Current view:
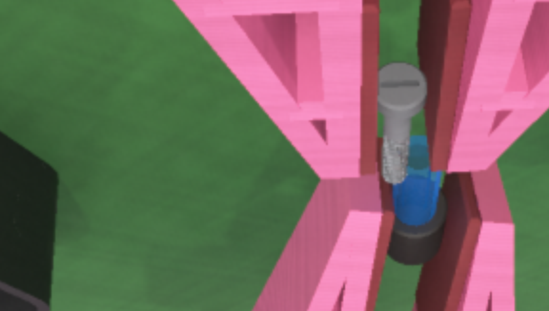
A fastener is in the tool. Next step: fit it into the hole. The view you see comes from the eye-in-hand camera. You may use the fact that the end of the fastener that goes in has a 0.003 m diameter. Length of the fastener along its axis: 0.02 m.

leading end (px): [394, 172]
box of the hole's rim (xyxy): [404, 144, 433, 169]
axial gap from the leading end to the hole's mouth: 0.5 mm
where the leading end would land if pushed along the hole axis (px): [394, 174]

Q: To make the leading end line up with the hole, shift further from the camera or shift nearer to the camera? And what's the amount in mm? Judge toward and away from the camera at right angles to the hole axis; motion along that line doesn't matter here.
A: 2.6 mm further

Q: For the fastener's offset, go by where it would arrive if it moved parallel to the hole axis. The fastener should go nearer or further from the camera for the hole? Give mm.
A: Further, 2.6 mm.
